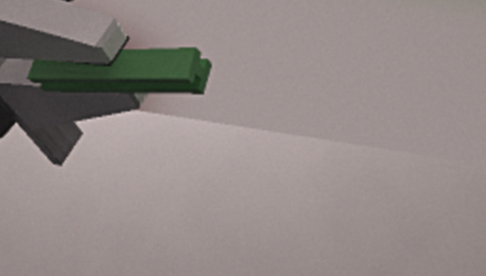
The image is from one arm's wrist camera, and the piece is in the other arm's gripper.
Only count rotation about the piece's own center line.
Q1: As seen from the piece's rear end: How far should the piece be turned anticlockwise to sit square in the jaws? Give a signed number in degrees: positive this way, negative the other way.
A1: 14

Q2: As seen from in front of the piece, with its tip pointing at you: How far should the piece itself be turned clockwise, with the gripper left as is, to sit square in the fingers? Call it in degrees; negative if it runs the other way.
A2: 14
